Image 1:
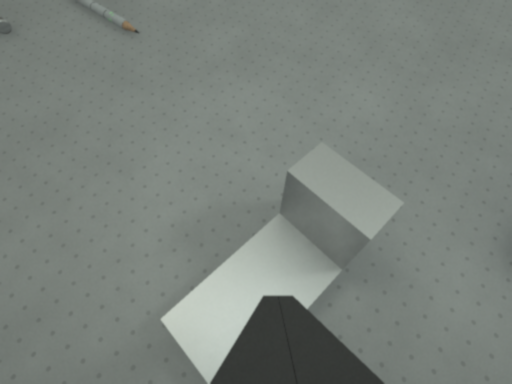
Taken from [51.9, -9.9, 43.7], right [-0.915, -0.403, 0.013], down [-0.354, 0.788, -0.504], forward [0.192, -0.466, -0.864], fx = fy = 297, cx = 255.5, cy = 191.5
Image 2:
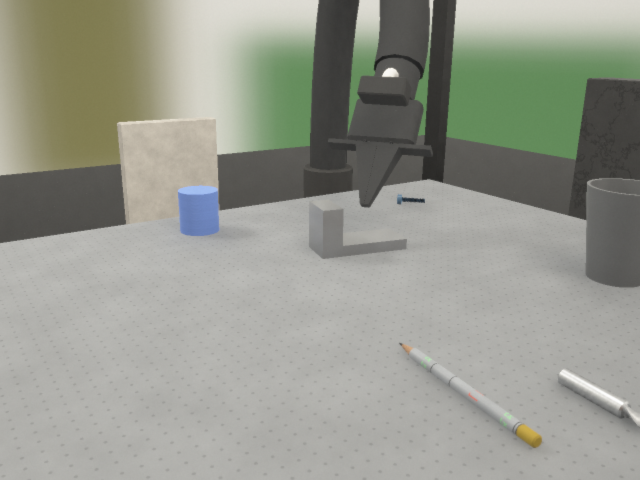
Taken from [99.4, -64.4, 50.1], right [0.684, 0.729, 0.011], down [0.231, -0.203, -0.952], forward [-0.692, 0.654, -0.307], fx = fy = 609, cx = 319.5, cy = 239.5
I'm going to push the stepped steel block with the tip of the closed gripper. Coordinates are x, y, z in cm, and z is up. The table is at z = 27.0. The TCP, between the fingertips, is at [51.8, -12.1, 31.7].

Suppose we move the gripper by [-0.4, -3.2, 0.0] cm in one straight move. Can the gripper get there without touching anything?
Yes
